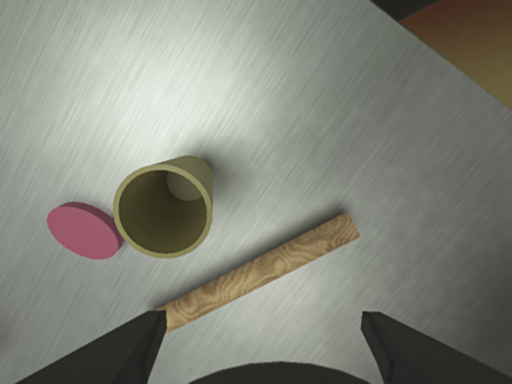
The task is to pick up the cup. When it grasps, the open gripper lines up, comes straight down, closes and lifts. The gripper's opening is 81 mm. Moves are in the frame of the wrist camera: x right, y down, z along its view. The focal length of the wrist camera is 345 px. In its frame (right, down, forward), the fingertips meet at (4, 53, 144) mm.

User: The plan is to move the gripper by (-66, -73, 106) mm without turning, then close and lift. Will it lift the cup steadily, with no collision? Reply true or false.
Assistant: true
